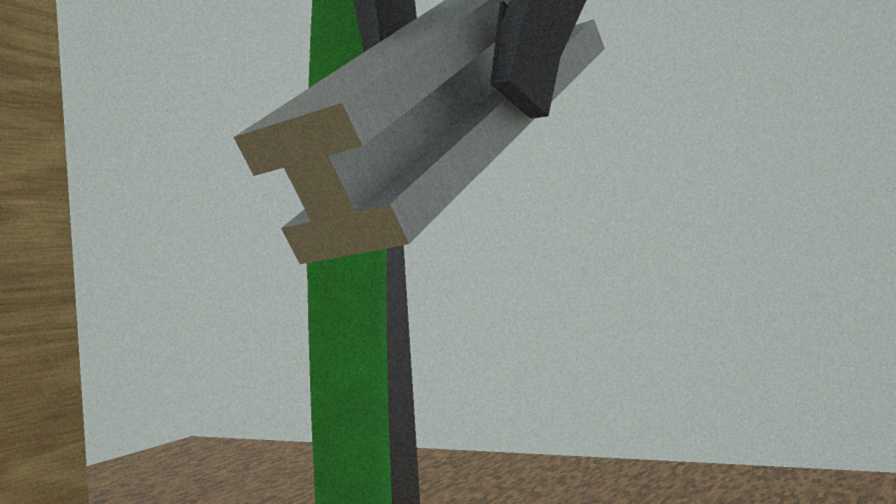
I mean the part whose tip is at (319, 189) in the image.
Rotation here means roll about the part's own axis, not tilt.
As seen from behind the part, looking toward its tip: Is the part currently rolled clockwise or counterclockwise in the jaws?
clockwise
